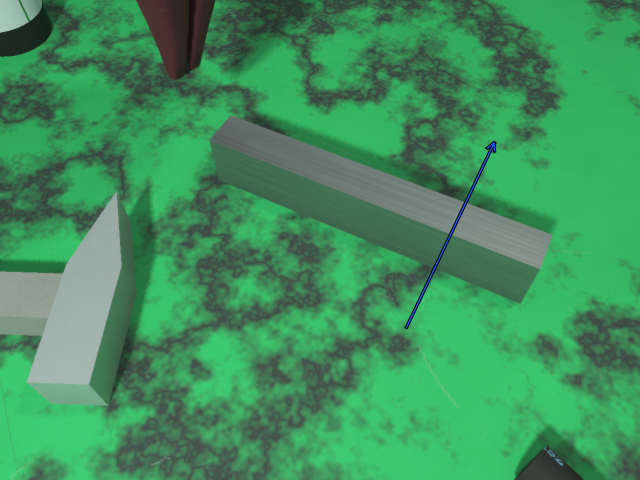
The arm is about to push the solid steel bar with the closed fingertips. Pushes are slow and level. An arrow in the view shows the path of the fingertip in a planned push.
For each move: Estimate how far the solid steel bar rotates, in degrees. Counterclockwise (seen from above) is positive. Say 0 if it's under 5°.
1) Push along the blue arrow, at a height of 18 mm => 44
